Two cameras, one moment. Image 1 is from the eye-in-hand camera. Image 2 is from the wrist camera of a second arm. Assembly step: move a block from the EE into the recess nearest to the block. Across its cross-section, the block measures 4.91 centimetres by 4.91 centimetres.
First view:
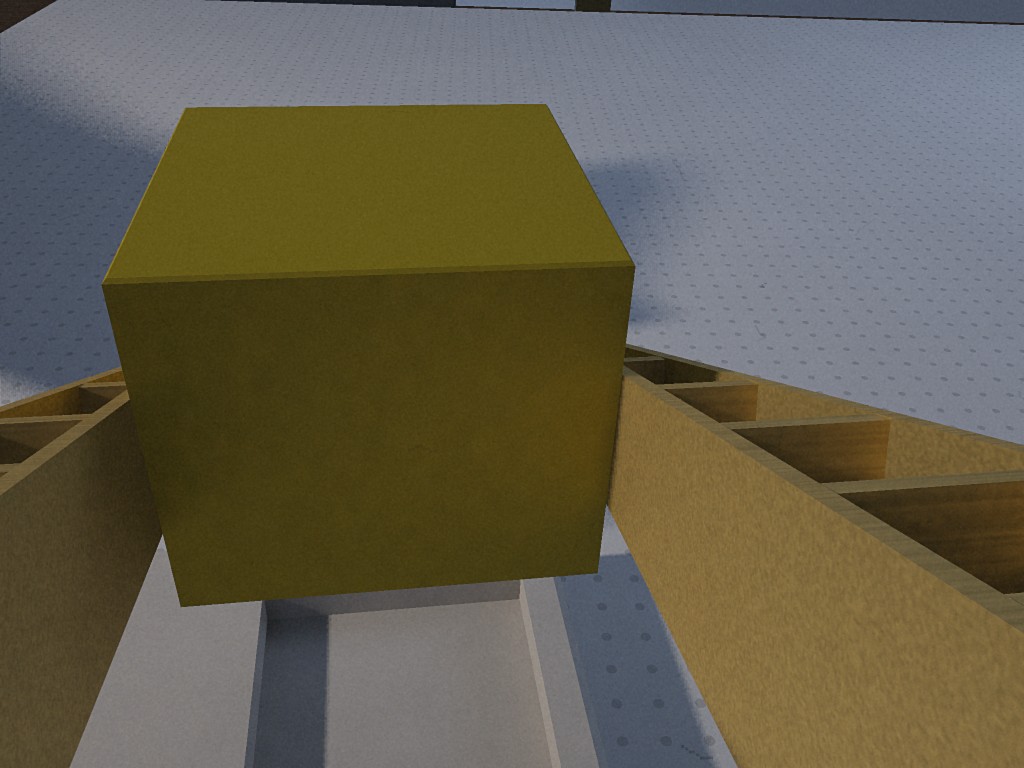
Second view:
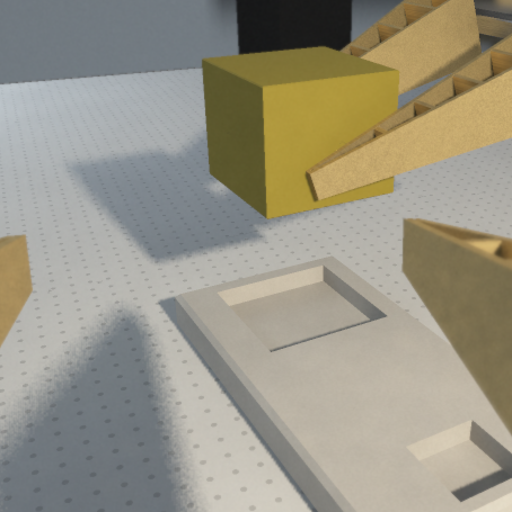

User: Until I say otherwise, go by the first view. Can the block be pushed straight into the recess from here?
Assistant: Yes. It's lined up and straight, so guide it straight in.
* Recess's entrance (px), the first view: (399, 688)
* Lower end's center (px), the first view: (389, 461)
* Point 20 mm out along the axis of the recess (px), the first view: (395, 608)
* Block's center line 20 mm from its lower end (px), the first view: (382, 340)
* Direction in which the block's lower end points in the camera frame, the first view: [-0.03, 0.83, 0.56]
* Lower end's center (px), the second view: (298, 183)
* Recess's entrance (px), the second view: (299, 304)
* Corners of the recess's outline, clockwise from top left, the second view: (216, 292), (323, 265), (388, 316), (270, 352)
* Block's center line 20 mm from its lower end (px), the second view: (298, 129)
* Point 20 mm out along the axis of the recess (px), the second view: (299, 258)
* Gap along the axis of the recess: 50.2 mm
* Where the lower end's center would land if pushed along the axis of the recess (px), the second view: (300, 303)
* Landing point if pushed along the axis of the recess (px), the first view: (400, 689)
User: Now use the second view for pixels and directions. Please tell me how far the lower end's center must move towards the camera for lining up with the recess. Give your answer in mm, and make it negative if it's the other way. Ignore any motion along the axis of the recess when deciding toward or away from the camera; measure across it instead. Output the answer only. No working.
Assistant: 0.2
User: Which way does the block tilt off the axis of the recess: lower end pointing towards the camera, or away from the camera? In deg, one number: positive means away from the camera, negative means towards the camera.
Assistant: 0
